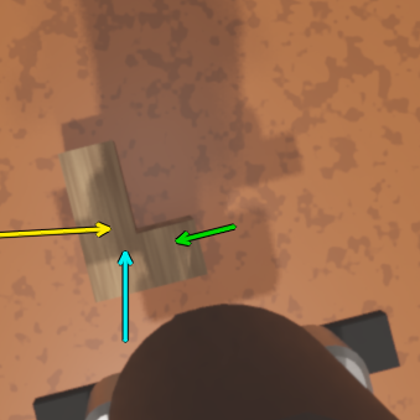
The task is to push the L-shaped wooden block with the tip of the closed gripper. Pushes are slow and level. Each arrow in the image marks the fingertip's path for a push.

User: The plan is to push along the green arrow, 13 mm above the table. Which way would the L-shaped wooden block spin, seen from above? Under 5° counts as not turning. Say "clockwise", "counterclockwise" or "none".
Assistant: clockwise
